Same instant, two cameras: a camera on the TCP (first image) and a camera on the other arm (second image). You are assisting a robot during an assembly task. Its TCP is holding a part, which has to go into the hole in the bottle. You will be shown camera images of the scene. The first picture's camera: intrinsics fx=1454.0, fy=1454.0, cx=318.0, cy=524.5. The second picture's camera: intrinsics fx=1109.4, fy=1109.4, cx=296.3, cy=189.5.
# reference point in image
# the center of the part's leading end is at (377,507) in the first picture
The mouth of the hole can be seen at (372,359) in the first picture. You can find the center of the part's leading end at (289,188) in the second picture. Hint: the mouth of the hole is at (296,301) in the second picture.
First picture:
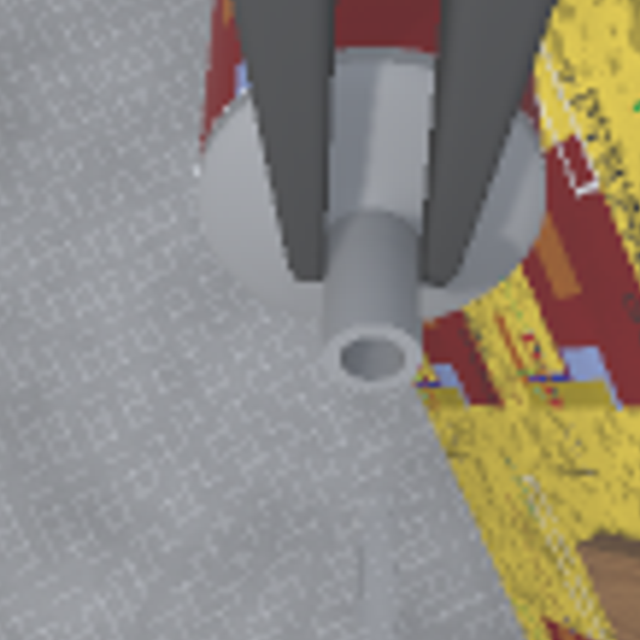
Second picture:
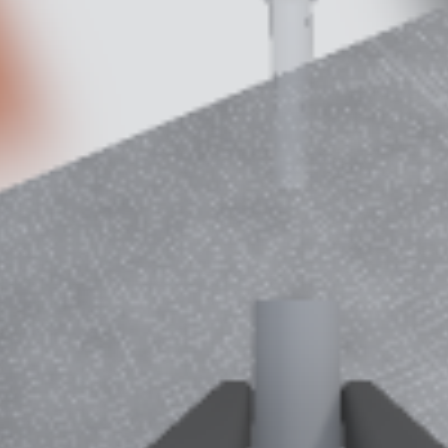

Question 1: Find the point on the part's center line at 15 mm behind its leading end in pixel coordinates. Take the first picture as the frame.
(379,606)
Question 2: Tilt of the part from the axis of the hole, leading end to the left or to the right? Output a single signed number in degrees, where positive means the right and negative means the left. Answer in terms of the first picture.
0
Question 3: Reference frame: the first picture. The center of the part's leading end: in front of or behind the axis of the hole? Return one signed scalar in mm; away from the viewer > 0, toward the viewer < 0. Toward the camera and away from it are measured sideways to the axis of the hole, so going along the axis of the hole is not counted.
8
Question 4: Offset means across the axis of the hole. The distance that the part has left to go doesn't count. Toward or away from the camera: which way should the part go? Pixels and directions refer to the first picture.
Toward the camera
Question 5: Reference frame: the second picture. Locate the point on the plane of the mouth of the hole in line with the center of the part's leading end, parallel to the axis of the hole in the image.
(289,301)
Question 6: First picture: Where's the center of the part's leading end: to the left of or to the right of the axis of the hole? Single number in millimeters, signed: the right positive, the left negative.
0
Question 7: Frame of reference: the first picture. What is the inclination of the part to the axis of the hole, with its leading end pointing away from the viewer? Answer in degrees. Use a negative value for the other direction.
4
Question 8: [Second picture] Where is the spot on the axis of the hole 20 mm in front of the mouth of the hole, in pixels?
(296,161)
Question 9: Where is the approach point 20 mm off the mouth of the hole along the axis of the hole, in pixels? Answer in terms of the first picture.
(373,487)
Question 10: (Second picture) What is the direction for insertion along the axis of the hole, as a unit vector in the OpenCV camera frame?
[0.00, 0.99, -0.11]
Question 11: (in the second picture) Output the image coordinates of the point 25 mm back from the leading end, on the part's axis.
(290,23)
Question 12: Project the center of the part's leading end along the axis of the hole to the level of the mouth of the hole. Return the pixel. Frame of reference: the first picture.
(376,401)
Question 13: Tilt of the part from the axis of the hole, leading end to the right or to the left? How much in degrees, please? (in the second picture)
0°
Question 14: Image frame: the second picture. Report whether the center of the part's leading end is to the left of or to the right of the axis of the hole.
Left
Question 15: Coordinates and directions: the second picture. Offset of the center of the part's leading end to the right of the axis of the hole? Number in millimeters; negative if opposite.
-1
